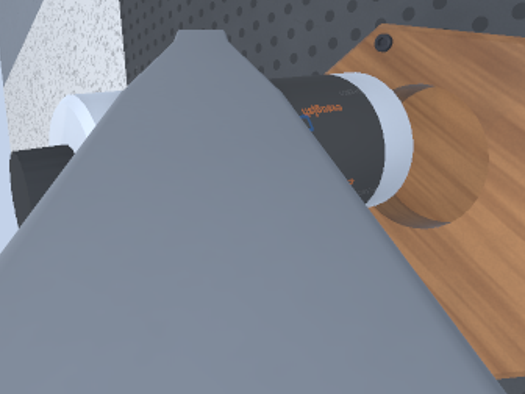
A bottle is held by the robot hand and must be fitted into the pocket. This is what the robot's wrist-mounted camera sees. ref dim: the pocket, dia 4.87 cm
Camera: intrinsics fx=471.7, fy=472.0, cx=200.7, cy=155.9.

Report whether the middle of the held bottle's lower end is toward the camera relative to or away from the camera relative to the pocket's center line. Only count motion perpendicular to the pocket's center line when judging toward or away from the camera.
Away
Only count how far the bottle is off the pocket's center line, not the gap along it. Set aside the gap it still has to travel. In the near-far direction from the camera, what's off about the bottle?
It's too far from the camera.
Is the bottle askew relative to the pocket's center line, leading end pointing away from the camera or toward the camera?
Toward
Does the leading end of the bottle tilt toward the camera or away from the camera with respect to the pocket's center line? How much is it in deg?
Toward, 3°
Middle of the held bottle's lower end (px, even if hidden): (356, 139)
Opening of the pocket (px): (412, 156)
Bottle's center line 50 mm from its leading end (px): (239, 161)
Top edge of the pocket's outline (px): (406, 85)
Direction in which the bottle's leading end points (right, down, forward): [0.85, -0.14, 0.50]
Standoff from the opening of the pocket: 12 mm
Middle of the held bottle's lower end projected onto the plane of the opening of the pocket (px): (379, 138)
